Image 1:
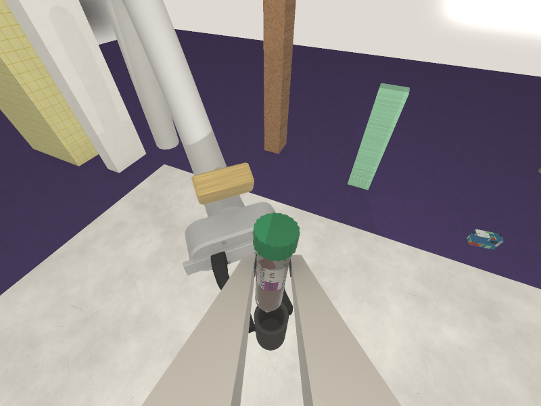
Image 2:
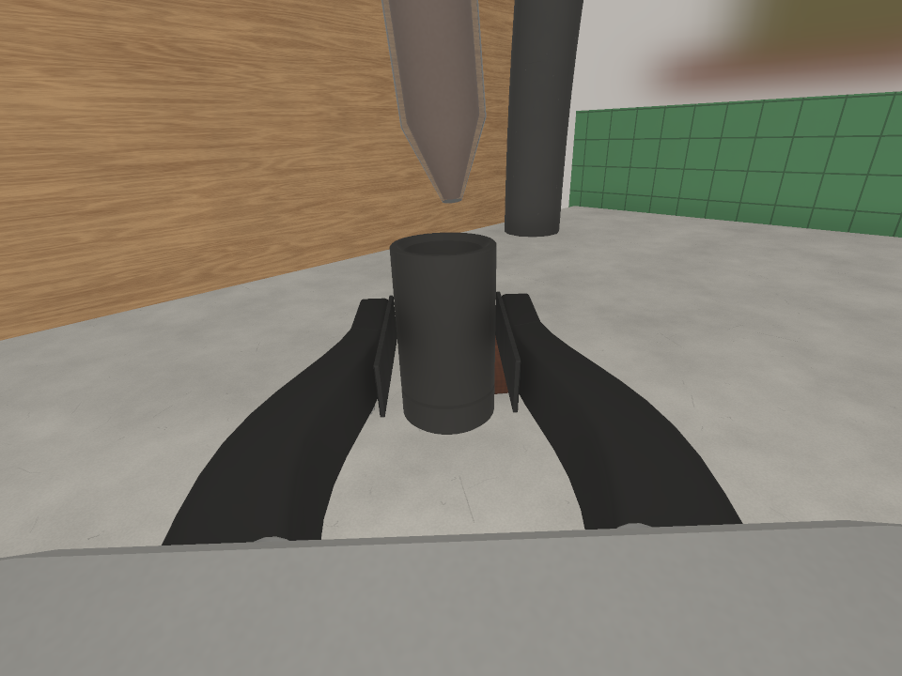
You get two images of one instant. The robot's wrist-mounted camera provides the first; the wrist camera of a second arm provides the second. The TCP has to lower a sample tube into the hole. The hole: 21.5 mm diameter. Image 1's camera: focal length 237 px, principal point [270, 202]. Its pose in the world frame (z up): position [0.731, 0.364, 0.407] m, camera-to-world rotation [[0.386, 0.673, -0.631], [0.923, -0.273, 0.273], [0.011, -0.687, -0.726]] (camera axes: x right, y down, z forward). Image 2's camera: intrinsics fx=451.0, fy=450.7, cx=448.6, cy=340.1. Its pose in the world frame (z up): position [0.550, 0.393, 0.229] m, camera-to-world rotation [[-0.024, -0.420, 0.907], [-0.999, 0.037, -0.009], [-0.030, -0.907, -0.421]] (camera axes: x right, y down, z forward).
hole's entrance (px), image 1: [271, 315]
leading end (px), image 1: [267, 309]
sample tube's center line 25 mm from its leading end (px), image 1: [269, 293]
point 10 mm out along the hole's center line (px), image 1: [271, 311]
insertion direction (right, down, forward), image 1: [-0.01, 0.69, 0.73]
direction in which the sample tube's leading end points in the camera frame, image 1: [-0.06, 0.76, 0.65]
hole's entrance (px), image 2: [443, 243]
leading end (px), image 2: [452, 200]
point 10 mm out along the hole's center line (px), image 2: [441, 204]
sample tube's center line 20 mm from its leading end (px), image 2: [442, 112]
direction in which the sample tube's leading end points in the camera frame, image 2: [0.12, 0.87, 0.48]
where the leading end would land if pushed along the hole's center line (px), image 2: [453, 244]
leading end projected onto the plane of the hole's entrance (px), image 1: [267, 314]
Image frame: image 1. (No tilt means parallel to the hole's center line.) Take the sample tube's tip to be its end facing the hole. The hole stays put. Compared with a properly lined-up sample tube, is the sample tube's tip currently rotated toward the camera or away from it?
The tip is rotated 6° toward the camera.
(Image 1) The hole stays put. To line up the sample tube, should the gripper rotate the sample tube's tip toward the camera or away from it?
Rotate the tip 6° away from the camera.
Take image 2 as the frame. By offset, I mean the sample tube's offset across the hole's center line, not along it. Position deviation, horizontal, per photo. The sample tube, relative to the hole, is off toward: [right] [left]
Right
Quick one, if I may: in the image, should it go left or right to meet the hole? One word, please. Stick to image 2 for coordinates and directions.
left
